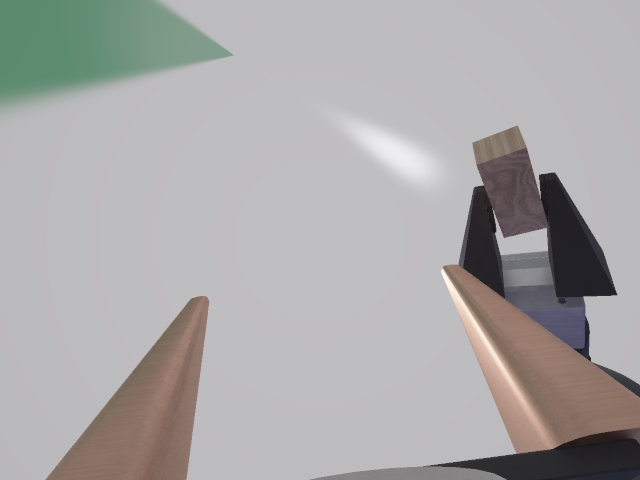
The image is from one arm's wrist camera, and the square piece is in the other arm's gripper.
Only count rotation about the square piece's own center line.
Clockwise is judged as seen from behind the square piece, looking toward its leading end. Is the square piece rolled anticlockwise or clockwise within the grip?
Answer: clockwise
